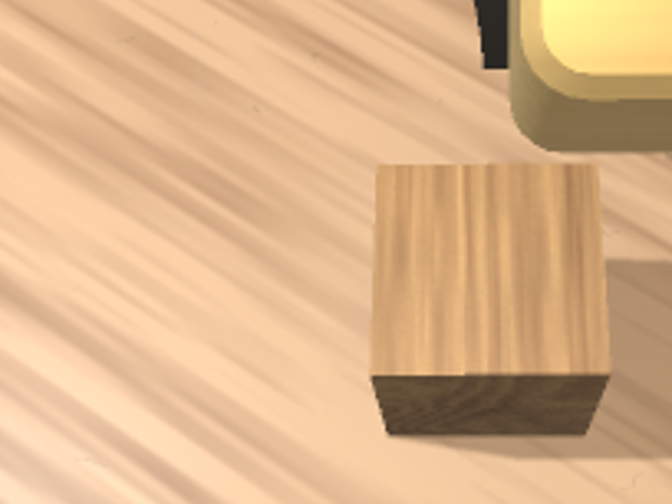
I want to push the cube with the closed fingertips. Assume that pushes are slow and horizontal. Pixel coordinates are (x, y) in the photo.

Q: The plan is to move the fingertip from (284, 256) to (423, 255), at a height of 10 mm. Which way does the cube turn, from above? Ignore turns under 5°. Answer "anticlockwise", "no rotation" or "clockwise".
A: clockwise
